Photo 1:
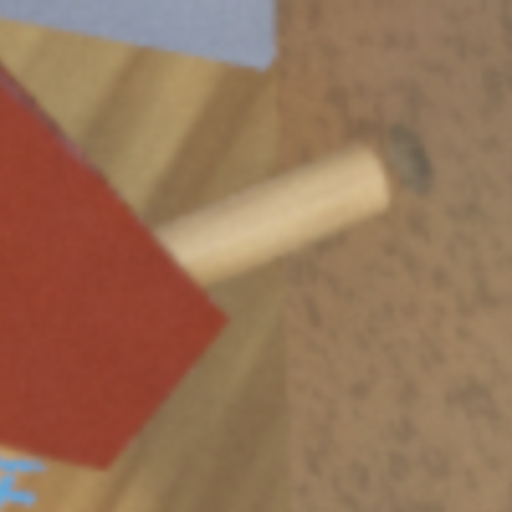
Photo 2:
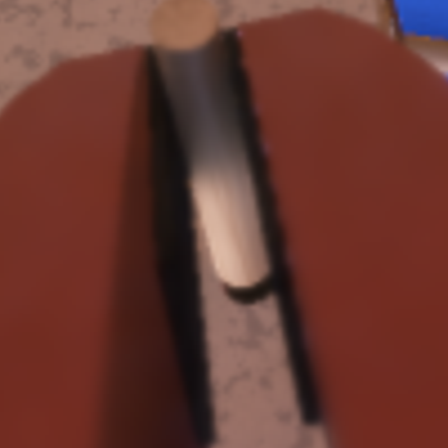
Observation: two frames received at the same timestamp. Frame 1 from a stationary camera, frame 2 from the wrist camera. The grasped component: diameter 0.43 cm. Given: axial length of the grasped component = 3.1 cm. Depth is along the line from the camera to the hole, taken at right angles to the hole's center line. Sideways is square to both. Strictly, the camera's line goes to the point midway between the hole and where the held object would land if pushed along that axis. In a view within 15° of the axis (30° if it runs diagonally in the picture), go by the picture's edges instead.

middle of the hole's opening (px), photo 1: x=410, y=159
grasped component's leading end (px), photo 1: x=370, y=177
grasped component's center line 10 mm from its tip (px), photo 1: x=225, y=239
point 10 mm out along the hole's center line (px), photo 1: x=274, y=224
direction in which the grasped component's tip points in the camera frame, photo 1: [0.88, -0.43, 0.22]
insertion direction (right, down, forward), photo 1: [0.83, -0.47, 0.31]
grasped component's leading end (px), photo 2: x=243, y=261
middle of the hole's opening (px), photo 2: x=249, y=277
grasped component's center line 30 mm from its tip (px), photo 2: x=186, y=34
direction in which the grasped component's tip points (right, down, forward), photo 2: [0.17, 0.58, 0.80]
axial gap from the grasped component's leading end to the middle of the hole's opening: 2.9 mm
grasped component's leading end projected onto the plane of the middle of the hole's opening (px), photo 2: x=250, y=276
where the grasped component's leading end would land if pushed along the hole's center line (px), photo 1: x=409, y=159

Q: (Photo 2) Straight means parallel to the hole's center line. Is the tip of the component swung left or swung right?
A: It's swung left.

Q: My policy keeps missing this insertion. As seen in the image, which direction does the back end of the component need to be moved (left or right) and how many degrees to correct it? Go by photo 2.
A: Left, 6 degrees

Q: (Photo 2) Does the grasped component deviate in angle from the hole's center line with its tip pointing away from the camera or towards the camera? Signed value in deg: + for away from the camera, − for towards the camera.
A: -1
